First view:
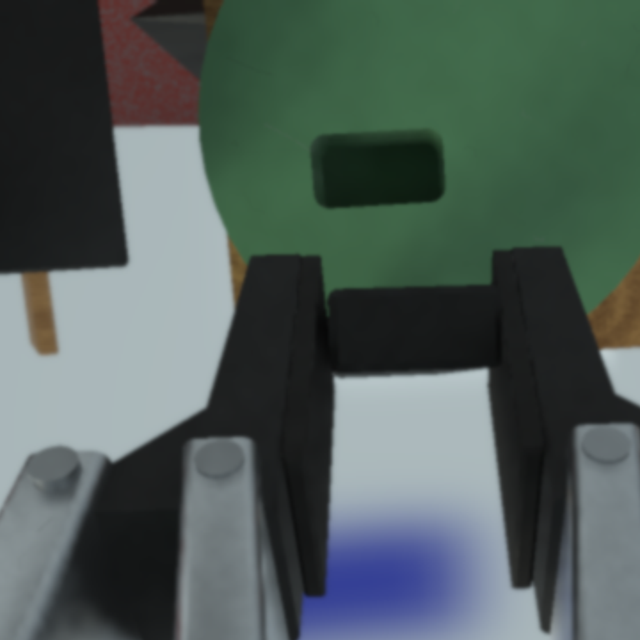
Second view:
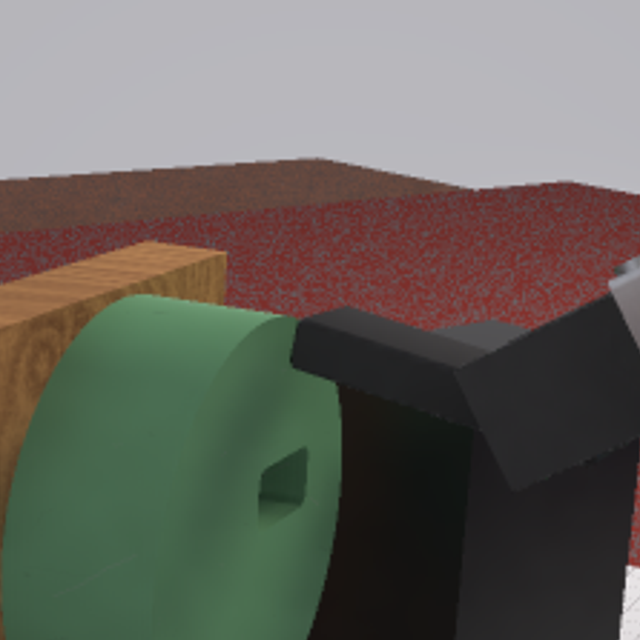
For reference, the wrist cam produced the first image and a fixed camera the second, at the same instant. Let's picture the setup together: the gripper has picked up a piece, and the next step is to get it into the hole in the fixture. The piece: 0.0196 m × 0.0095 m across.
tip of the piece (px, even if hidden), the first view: x=389, y=348
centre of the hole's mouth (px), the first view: x=378, y=168
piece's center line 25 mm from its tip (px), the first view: x=398, y=341
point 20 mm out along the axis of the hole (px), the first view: x=374, y=157
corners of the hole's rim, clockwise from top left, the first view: x=308, y=135, x=442, y=127, x=446, y=201, x=314, y=209
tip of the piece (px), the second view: x=316, y=334
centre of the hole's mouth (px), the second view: x=283, y=488
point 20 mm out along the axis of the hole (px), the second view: x=384, y=507
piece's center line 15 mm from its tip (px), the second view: x=389, y=358
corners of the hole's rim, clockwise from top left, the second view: x=260, y=472, x=309, y=443, x=305, y=504, x=256, y=536
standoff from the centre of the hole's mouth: 4 mm
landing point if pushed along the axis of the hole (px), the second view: x=293, y=331
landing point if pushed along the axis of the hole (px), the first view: x=390, y=346

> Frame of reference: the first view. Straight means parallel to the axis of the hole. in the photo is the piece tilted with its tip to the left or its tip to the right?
left

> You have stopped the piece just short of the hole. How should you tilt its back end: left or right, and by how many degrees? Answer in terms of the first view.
Left, 4°

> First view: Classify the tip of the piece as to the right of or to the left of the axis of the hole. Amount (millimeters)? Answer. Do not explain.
2 mm right

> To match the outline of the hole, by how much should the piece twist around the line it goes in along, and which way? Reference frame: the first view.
Anticlockwise, 2°.

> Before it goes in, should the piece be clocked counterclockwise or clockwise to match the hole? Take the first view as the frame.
counterclockwise

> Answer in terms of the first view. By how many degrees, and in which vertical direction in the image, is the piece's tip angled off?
8° down

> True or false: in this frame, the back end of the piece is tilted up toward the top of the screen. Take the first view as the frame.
True

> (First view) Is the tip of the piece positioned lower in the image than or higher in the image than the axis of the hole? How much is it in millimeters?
30 mm lower
